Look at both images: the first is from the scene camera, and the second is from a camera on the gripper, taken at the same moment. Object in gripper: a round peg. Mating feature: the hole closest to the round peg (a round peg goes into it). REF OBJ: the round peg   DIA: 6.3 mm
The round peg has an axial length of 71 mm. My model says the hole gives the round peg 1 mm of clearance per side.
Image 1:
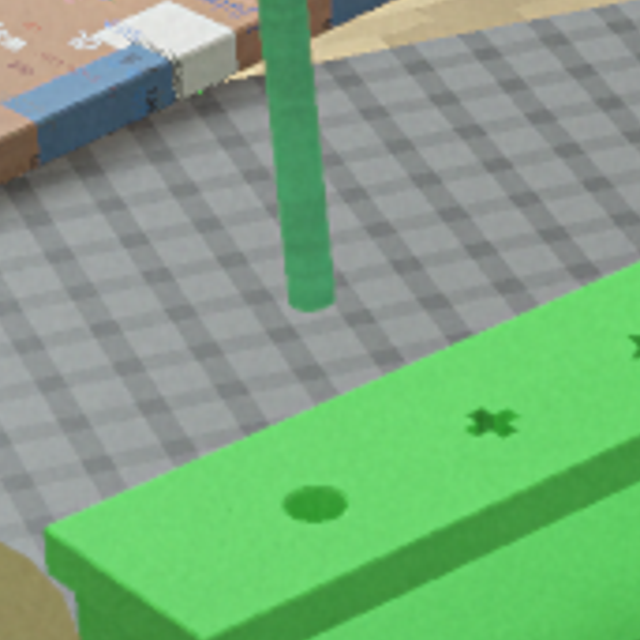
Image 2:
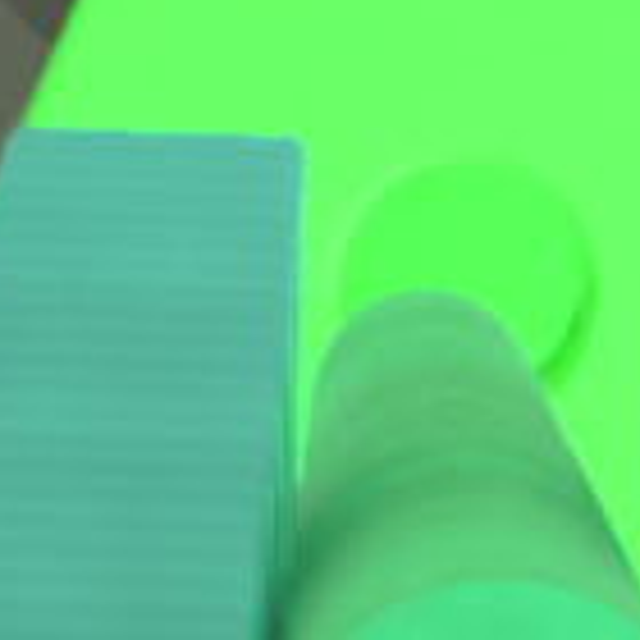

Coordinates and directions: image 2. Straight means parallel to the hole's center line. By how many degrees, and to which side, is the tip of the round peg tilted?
1.8° to the left
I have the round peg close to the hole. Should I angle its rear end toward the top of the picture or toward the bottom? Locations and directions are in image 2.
Bottom
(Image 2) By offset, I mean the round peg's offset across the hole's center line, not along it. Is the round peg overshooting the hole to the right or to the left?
left
